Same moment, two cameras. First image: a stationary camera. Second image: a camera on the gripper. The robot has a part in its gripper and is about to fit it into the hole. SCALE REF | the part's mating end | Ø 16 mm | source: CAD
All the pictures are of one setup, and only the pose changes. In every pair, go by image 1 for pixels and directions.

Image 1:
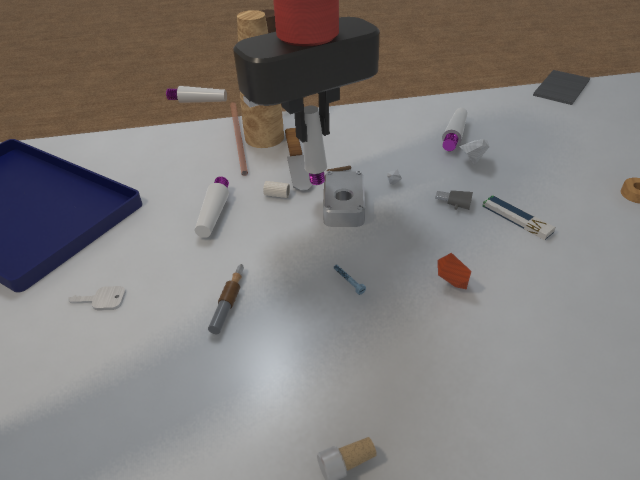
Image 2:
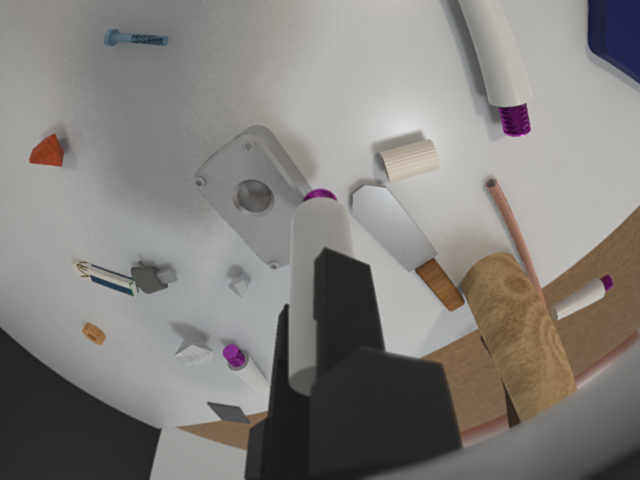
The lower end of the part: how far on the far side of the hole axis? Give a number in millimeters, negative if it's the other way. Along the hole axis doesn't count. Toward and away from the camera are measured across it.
+17
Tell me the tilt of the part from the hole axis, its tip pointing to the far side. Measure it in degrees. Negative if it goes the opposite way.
+2
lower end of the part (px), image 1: [317, 180]

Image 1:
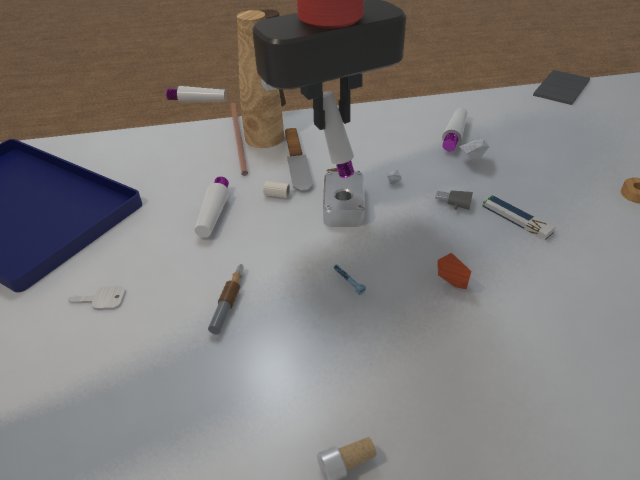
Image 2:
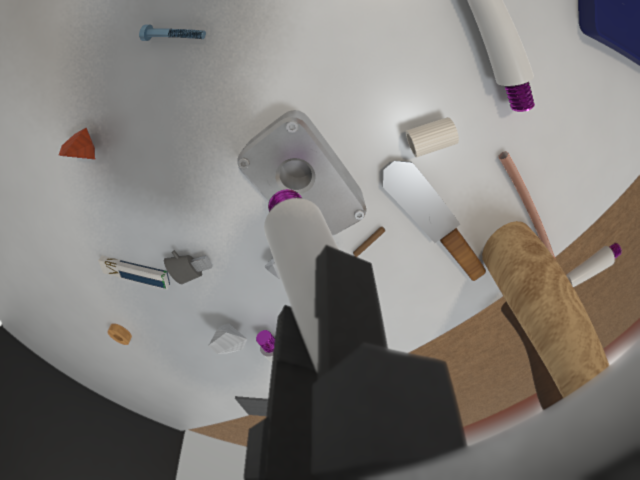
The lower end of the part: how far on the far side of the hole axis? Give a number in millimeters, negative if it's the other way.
0
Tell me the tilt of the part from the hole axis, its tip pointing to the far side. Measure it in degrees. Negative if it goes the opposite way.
-8
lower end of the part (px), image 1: [346, 174]

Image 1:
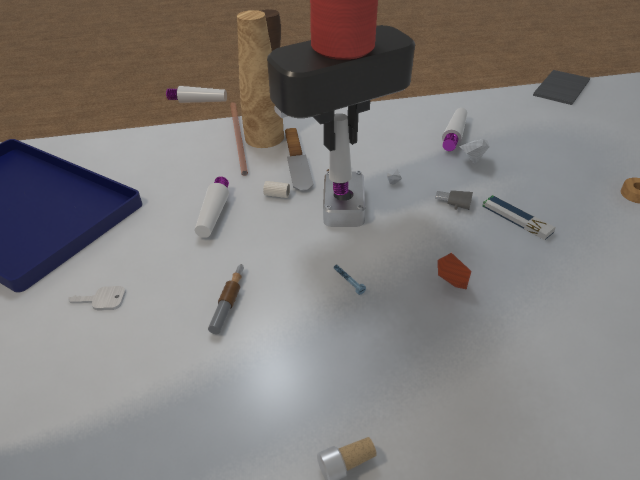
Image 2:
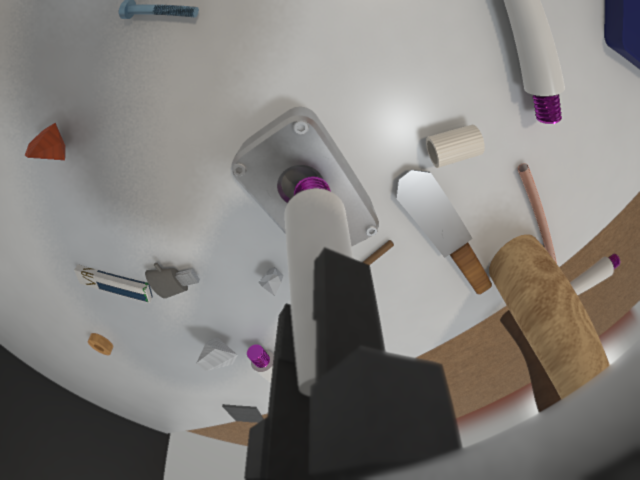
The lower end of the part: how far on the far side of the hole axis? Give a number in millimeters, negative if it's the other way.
+5
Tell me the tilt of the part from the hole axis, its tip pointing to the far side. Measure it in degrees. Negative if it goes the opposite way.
-2
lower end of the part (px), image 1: [340, 191]
